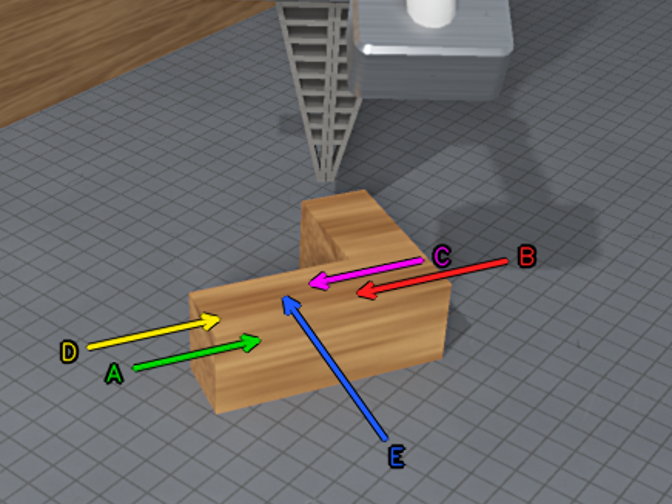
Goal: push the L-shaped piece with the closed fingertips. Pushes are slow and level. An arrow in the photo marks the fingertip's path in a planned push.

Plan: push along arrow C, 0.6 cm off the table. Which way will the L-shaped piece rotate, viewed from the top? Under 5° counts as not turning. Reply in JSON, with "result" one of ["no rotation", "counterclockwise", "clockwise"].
{"result": "counterclockwise"}
